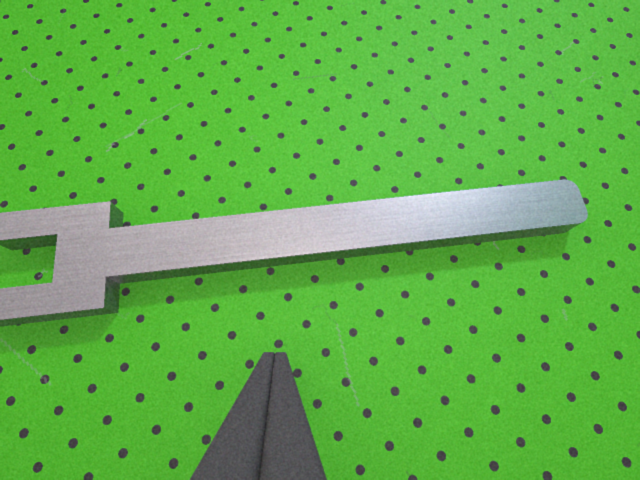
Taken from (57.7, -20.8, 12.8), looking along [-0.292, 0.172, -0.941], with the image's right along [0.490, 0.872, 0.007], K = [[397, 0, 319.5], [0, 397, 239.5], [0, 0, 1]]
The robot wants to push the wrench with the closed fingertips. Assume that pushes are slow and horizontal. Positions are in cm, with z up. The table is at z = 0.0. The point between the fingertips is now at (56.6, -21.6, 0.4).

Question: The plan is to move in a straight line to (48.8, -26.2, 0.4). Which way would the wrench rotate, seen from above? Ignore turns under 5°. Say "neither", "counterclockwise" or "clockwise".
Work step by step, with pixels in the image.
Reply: The push goes from (275, 362) to (46, 221).
In the image, it goes mostly left.
The center of mass is at (269, 239).
The push's line passes below the center of mass.
Pushing left, below the center of mass, turns it clockwise.
Answer: clockwise

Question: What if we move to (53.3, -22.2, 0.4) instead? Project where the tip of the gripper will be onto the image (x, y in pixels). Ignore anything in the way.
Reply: (209, 277)
